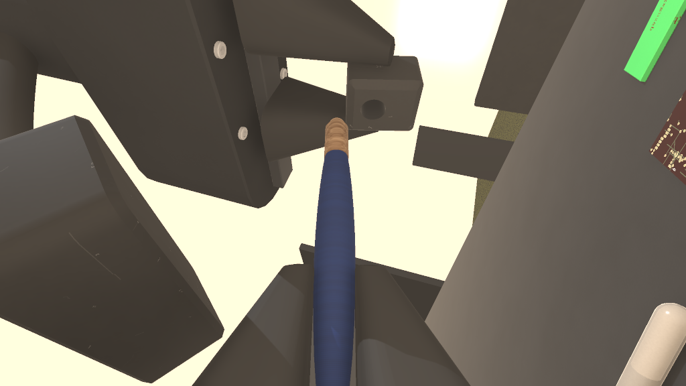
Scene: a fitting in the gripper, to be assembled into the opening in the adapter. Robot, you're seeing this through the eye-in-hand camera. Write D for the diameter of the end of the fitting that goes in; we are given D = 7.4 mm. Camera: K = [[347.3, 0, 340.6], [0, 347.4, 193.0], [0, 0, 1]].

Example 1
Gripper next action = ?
Move the fitting 12 mm right and 1 mm towards the camera. Then guide it straight in.
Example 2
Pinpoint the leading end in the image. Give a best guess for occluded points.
[336, 122]
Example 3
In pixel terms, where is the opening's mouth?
[373, 109]
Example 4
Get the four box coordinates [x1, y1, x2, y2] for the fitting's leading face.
[330, 117, 343, 127]
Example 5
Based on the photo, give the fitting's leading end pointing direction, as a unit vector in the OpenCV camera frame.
[0.00, -0.79, 0.61]
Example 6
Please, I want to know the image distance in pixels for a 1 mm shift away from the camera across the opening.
2.4
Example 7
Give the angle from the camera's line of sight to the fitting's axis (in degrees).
41.1
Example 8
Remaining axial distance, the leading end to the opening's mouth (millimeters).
4 mm
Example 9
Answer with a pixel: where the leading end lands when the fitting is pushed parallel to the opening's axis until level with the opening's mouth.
[337, 114]
